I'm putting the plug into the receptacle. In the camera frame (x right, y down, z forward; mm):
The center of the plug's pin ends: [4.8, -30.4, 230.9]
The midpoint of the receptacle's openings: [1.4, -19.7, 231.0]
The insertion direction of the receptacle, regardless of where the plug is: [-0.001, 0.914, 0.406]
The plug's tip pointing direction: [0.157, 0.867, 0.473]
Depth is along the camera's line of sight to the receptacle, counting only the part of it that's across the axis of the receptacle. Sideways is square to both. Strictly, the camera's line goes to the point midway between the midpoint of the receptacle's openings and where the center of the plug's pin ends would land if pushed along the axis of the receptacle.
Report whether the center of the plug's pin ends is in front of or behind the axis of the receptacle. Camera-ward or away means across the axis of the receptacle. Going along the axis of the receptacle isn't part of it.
behind
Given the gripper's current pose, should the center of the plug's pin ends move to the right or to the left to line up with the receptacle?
left
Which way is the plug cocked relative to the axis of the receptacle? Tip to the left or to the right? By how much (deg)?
right, 9°
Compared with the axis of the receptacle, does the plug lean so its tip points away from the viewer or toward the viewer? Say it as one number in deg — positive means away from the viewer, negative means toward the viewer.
5
